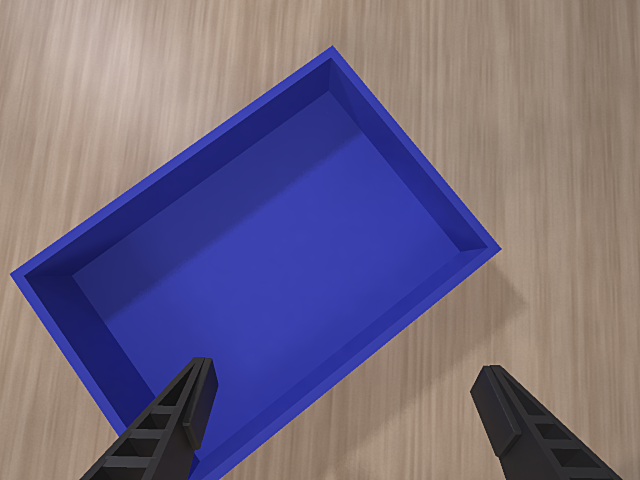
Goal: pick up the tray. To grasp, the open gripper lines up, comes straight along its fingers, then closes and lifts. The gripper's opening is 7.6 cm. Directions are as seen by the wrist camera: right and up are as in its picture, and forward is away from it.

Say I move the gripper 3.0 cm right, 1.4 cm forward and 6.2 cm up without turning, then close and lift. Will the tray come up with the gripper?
No

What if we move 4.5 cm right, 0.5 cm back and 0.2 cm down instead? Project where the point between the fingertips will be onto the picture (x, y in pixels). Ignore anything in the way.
[510, 388]
